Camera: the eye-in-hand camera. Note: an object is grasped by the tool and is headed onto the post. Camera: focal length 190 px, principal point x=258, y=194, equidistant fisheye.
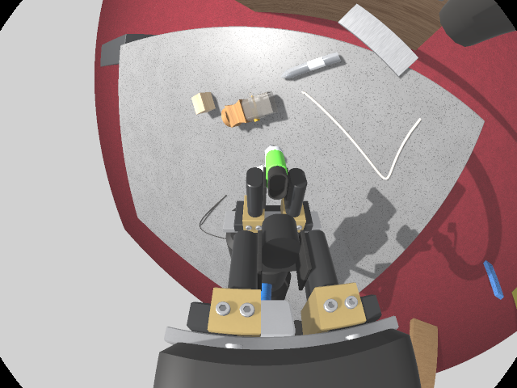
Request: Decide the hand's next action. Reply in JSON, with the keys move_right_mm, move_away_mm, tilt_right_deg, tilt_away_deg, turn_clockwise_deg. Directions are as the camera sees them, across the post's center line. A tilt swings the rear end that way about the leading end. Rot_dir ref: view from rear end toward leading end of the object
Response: {"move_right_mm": 2.5, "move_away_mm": -8.4, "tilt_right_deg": 0, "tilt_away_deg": 0, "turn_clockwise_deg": 0}

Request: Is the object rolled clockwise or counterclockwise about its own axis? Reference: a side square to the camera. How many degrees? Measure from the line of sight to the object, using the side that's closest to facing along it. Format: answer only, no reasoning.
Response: clockwise, 8°

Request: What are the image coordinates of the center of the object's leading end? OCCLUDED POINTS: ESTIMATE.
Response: x=278, y=231

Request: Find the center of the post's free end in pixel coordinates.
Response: x=277, y=187

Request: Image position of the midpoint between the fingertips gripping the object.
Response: x=279, y=243

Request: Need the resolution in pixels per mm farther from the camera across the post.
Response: 1.3

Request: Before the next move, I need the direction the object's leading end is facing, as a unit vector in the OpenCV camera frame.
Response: [0.01, -0.60, 0.80]

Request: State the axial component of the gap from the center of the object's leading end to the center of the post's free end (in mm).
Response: 29.8 mm

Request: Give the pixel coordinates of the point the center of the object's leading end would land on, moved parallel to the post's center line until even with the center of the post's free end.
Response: x=275, y=197

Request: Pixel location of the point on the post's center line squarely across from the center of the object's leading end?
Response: x=281, y=219

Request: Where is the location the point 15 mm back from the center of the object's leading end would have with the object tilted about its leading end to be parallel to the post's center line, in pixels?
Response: x=280, y=253
